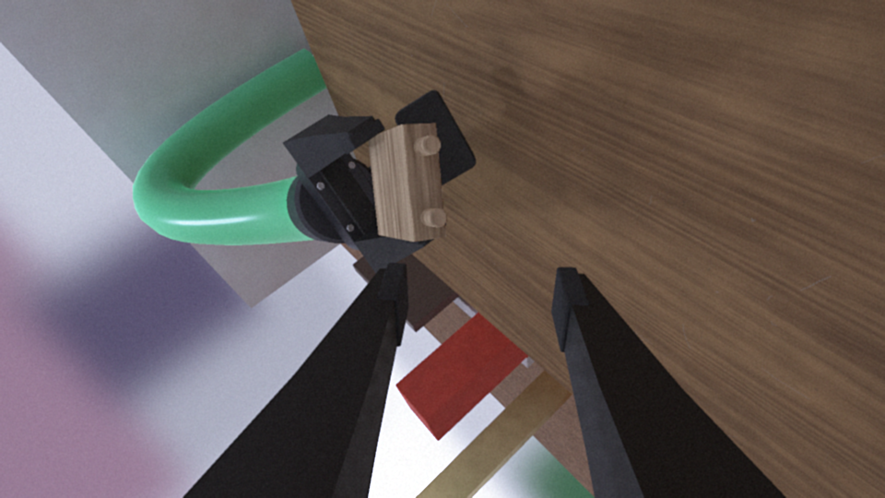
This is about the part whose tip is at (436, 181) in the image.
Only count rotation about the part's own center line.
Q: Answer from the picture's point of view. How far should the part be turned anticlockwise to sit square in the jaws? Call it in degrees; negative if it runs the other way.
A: 28

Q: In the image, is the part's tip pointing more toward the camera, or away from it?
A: Toward

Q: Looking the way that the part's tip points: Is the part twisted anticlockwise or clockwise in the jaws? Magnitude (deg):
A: 28° anticlockwise

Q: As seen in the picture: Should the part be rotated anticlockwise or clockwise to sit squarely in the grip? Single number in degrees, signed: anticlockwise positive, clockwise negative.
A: 28

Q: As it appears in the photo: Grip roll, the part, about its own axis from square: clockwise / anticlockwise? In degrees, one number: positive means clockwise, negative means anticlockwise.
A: 28
